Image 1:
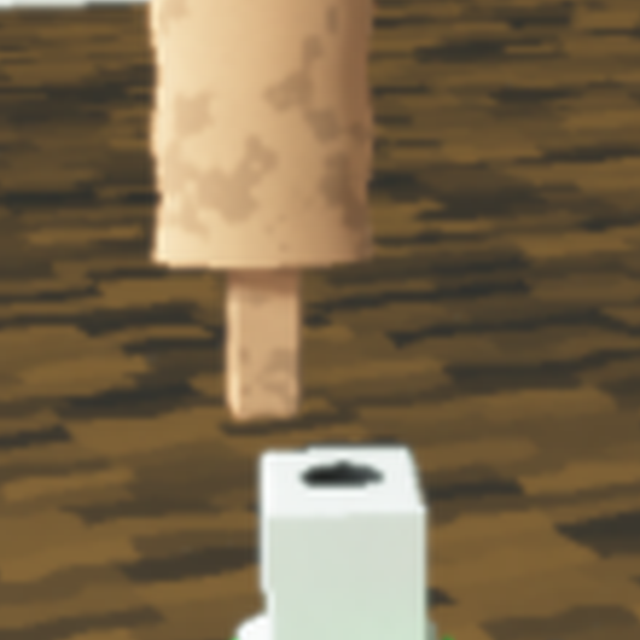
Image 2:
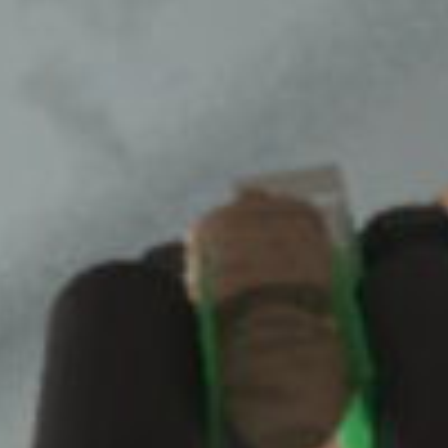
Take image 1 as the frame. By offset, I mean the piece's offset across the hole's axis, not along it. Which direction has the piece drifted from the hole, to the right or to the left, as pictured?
It has drifted to the left.
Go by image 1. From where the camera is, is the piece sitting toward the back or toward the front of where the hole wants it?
back
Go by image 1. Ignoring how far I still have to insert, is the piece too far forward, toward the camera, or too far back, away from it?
It's too far back.
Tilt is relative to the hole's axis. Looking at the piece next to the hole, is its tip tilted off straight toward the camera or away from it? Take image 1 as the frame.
Its tip is tilted off toward the camera.
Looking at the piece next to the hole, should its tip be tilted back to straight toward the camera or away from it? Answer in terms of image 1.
Its tip should be tilted back away from the camera.
